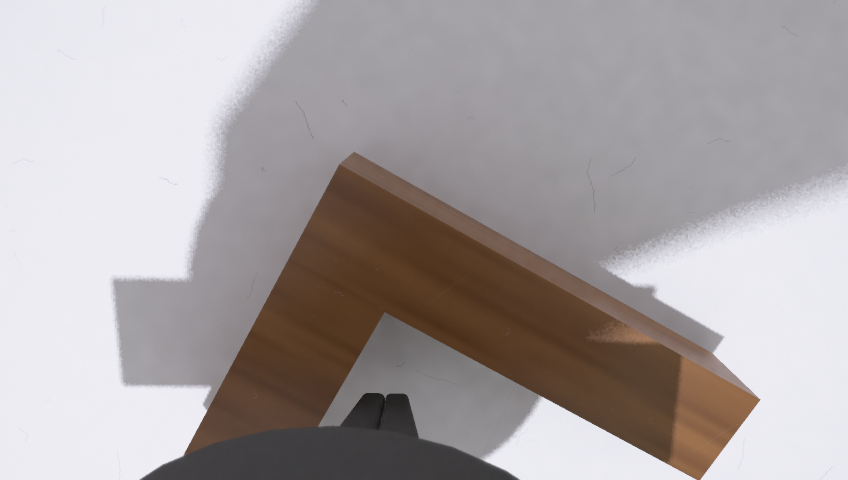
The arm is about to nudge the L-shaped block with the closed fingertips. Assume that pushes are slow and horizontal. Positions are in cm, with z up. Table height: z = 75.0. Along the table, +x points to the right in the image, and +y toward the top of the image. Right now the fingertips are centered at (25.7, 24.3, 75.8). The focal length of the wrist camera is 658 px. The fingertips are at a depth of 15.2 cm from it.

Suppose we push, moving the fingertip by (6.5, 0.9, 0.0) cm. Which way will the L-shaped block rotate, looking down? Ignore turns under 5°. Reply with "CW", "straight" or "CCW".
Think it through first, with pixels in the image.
The push goes from (385, 403) to (673, 367).
In the image, it goes mostly right.
The center of mass is at (436, 332). Projected to the push's height, it's at (436, 325).
The push's line passes below the center of mass.
Pushing right, below the center of mass, turns it counterclockwise.
Answer: CCW
